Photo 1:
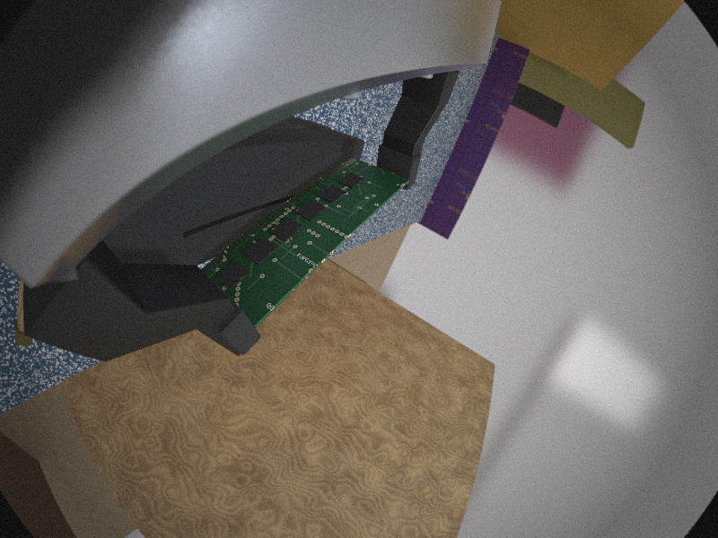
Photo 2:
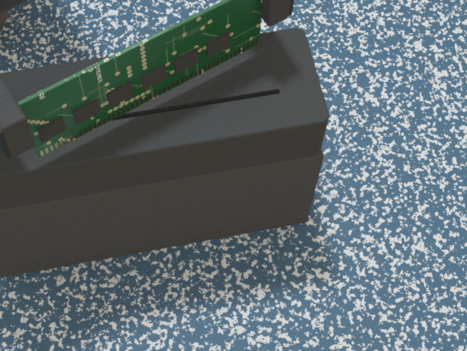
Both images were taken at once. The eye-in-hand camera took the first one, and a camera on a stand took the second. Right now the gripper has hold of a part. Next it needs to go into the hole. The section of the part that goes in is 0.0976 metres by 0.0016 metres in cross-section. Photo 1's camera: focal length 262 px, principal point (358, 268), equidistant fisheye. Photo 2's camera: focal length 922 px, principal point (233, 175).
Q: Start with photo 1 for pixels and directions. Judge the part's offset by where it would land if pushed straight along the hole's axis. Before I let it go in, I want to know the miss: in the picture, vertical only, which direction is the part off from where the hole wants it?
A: Up

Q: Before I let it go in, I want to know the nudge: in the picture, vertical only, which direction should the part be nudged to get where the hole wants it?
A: Down

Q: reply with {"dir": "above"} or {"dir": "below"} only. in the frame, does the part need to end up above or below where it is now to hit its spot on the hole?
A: {"dir": "below"}

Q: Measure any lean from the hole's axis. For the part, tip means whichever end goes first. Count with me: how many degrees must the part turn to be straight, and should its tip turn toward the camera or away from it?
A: 2.1 degrees, toward the camera.

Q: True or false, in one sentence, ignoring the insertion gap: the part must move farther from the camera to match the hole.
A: True, it must move farther from the camera.

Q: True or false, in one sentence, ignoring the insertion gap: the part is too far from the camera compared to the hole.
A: False, it is not too far from the camera.

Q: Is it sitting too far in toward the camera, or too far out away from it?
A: Too far in toward the camera

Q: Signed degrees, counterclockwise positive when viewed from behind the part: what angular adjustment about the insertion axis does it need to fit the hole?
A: -20.7

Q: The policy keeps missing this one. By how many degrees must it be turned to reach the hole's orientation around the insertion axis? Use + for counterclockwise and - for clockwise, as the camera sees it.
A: -20.7°

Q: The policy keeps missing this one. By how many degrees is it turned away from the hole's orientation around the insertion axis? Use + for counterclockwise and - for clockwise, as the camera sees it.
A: 20.7°
